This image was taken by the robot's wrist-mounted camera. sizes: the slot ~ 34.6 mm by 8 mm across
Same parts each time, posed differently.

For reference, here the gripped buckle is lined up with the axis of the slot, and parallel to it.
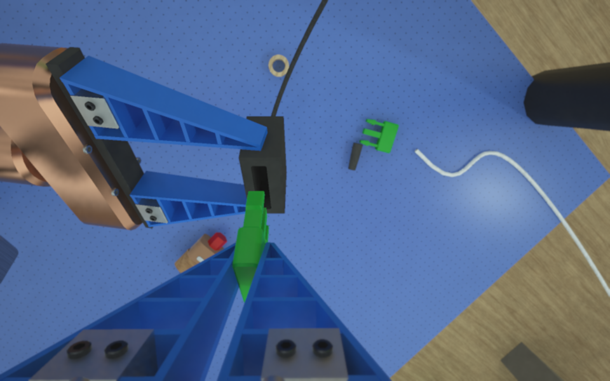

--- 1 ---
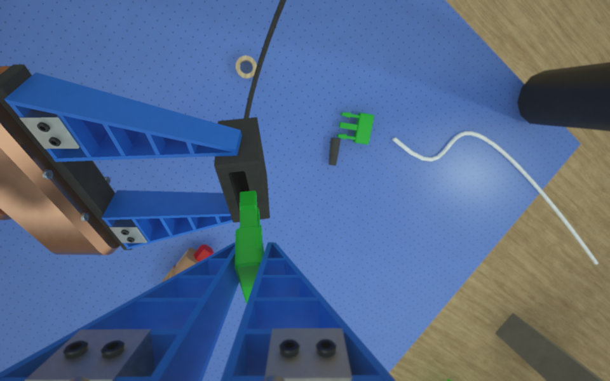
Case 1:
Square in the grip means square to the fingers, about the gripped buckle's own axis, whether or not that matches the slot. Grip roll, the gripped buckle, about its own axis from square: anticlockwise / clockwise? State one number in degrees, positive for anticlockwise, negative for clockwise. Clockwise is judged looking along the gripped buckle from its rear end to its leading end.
0.0

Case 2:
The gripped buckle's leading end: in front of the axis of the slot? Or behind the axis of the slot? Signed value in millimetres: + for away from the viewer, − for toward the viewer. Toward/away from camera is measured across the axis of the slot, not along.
+3.9

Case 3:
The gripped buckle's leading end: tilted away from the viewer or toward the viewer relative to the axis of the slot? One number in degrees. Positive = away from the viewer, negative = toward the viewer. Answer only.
0.0

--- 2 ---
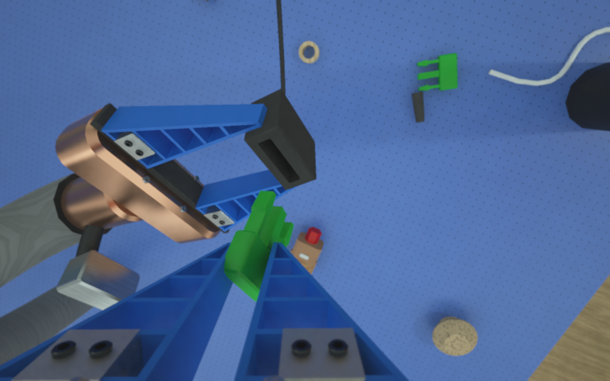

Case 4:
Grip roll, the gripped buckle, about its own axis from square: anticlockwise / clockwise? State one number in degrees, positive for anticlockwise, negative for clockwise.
+17.0

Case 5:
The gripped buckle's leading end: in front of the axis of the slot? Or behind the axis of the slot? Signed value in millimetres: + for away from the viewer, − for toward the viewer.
+2.1

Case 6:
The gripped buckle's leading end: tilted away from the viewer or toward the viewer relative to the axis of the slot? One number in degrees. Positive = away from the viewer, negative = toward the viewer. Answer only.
-10.2

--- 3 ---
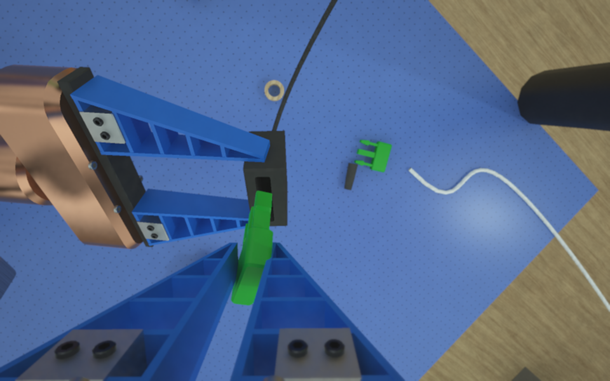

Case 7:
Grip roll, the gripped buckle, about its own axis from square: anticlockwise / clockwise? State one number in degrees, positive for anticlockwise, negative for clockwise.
-18.0

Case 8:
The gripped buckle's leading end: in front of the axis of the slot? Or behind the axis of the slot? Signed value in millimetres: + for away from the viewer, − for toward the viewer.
-4.8

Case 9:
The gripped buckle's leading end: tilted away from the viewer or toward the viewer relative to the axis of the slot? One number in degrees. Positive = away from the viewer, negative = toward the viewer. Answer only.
-5.1

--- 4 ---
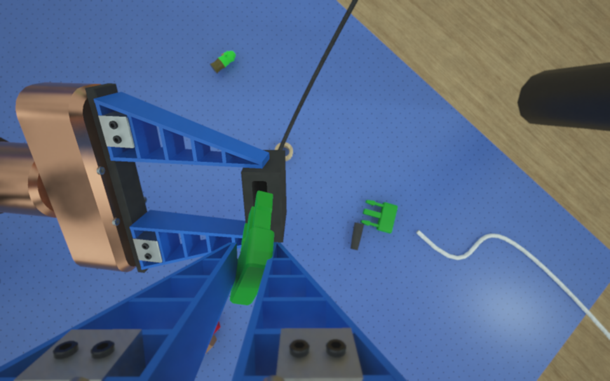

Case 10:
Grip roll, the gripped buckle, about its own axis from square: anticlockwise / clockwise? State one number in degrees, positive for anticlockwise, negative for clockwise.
-19.9

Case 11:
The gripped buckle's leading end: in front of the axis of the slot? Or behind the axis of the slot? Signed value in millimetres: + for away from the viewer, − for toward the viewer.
-5.5

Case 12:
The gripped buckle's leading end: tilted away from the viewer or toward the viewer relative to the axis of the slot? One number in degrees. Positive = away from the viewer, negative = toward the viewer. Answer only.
-20.2

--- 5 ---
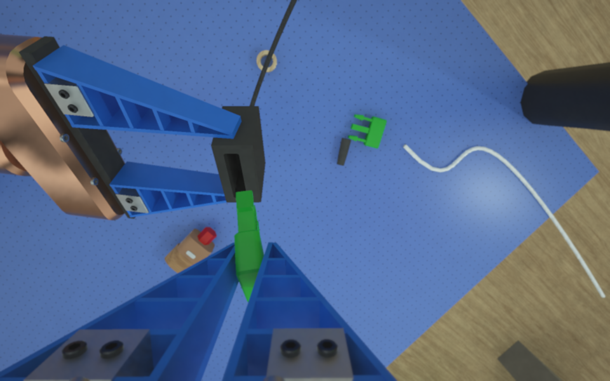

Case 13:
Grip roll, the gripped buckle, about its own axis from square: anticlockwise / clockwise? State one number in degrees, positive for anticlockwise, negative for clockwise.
-0.5

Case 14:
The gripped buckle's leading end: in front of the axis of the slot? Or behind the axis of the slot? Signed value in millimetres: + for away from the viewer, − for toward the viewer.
-2.8

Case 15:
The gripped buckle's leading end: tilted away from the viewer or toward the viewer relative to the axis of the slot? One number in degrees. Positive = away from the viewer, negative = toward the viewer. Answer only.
-3.6

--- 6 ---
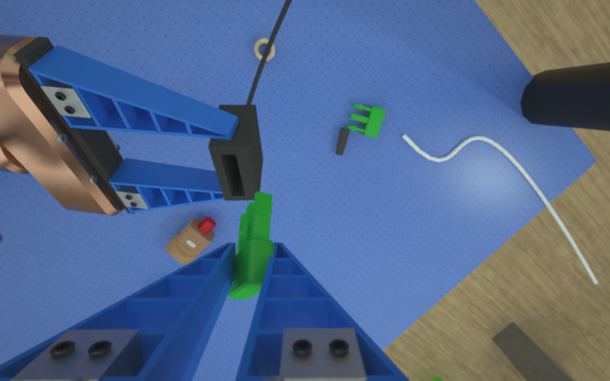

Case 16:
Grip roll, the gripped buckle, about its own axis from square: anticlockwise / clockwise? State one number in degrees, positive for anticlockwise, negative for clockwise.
-23.2

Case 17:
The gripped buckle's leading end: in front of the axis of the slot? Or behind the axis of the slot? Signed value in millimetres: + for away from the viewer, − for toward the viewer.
-10.1

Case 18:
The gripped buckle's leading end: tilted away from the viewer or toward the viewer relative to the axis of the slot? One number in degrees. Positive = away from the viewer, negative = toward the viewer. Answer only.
-11.6
